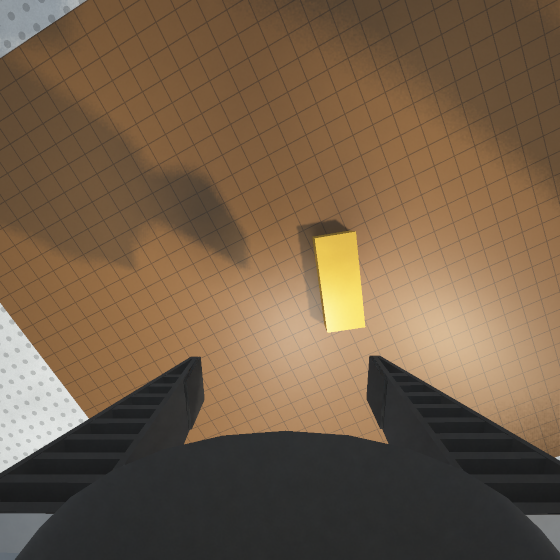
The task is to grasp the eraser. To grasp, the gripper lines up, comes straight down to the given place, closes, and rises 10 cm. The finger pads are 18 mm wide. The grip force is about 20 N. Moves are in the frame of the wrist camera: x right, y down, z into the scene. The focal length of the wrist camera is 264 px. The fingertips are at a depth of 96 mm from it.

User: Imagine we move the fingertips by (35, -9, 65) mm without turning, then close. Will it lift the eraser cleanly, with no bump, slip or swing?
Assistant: Yes

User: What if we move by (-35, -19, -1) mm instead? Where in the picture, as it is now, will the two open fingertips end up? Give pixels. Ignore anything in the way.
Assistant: (104, 327) and (270, 326)

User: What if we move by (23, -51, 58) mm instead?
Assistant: (271, 255) and (373, 253)

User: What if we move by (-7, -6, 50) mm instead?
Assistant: (216, 334) and (324, 333)

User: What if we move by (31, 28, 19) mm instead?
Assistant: (287, 425) and (425, 425)
